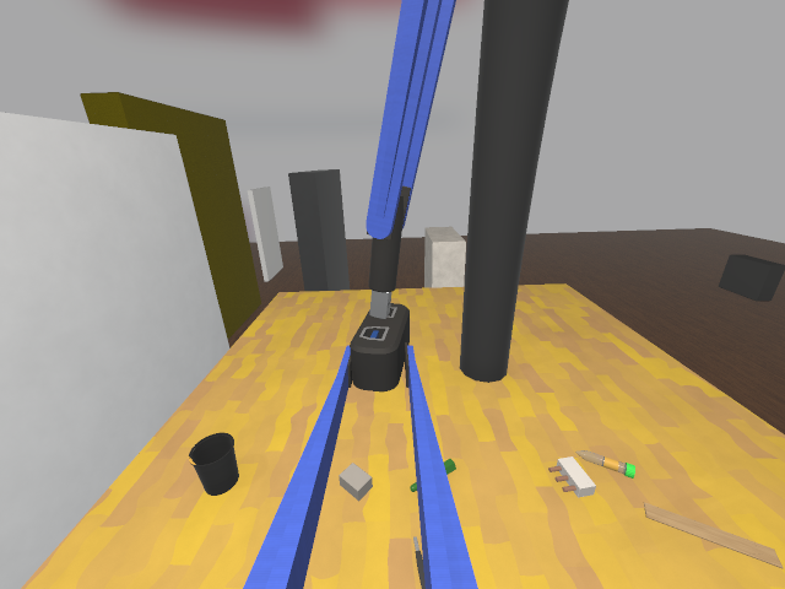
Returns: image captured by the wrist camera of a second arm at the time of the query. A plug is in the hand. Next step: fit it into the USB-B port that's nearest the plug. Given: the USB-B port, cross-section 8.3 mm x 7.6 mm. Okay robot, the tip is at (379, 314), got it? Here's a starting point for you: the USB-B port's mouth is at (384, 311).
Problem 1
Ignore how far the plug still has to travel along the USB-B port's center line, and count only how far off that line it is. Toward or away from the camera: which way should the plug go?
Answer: Away from the camera
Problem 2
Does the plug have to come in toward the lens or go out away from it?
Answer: out
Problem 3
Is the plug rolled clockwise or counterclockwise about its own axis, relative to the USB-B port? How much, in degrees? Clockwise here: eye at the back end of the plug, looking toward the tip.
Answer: Unclear from this view: somewhere between 19.0° clockwise and 12.0° counterclockwise. A closer look or another angle would help.
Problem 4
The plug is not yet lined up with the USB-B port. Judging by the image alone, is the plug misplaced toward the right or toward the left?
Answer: Toward the left
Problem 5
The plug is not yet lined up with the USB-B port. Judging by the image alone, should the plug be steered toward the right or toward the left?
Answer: Toward the right
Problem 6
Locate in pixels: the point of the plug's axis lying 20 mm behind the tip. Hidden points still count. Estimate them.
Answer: (383, 269)
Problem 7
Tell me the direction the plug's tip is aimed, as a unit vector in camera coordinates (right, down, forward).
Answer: [-0.10, 0.94, 0.34]
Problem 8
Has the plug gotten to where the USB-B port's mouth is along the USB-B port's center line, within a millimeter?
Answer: yes
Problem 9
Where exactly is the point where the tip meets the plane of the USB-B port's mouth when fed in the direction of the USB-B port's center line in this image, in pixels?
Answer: (379, 316)
